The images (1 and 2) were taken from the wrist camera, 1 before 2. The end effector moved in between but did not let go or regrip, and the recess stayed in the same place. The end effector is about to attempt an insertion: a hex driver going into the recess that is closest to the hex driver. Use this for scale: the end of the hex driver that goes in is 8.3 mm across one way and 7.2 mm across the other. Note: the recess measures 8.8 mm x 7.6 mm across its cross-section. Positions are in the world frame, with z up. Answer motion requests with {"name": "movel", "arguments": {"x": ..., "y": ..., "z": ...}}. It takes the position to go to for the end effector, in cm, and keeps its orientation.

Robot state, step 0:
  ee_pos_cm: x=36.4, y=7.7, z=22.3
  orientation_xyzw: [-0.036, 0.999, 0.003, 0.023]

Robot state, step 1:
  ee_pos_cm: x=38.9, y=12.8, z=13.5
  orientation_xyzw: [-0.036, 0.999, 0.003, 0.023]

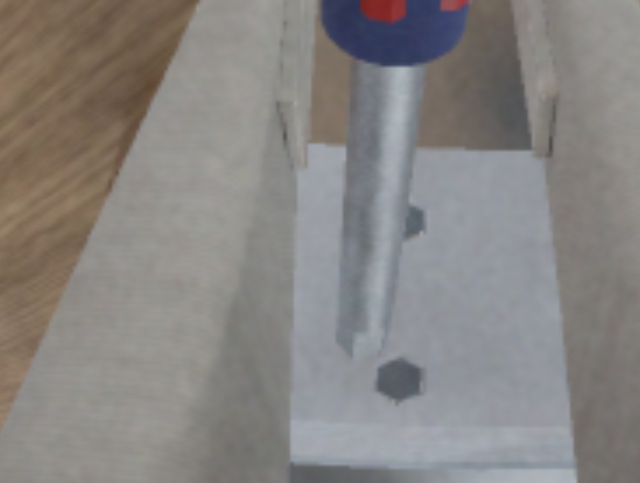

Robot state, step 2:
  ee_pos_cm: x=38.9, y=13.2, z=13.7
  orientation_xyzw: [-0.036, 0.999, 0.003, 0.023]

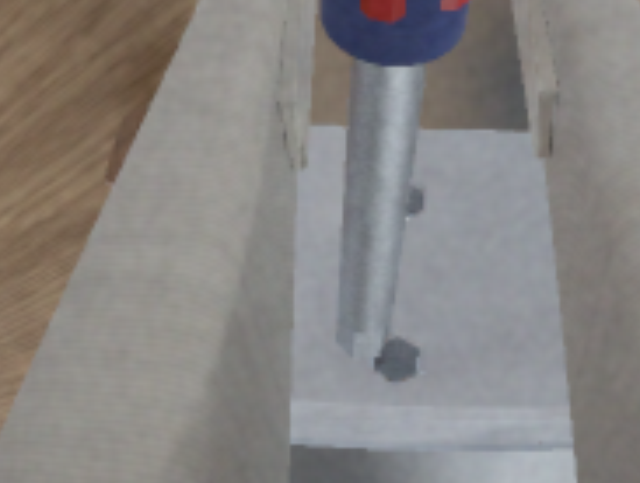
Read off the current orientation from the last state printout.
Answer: [-0.036, 0.999, 0.003, 0.023]
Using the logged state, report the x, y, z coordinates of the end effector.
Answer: x=38.9, y=13.2, z=13.7
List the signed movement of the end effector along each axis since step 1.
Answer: x=0.0, y=0.4, z=0.2
